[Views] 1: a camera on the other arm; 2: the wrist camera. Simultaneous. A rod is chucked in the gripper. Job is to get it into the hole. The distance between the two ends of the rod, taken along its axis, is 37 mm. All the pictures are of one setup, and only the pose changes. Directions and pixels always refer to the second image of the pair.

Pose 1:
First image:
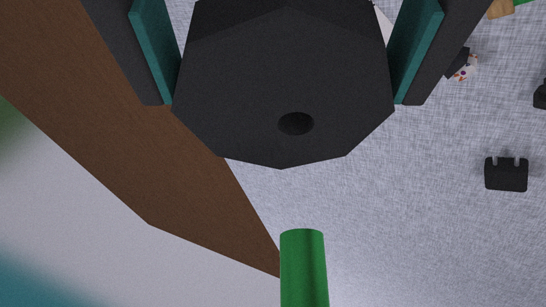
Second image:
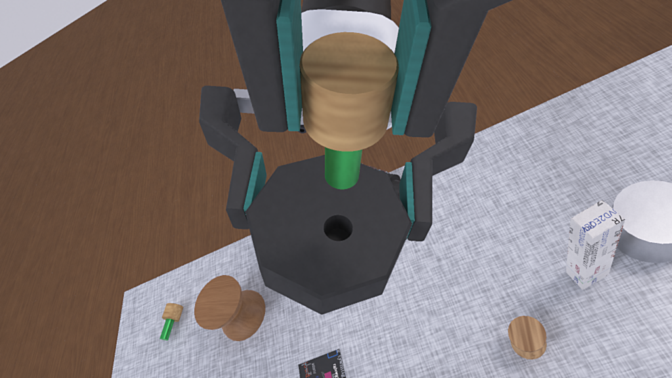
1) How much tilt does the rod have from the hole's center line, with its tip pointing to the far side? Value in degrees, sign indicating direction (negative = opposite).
0.0

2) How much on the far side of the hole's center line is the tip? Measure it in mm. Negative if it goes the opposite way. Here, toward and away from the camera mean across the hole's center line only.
0.0

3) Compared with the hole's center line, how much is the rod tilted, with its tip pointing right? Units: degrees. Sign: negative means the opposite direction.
0.0

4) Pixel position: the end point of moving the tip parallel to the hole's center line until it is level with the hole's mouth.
[338, 227]

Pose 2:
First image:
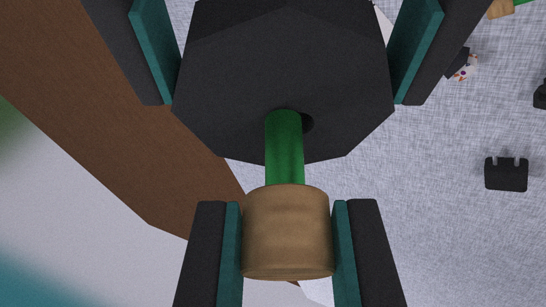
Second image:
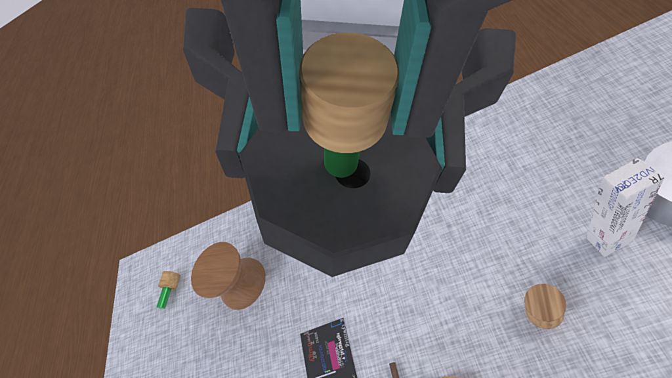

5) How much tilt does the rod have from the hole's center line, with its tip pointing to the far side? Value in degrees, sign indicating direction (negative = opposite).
5.1

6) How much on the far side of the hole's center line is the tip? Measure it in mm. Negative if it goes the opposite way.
2.5

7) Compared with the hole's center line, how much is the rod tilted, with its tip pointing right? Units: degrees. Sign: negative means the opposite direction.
-0.7

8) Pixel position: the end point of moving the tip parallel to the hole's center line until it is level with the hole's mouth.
[340, 163]
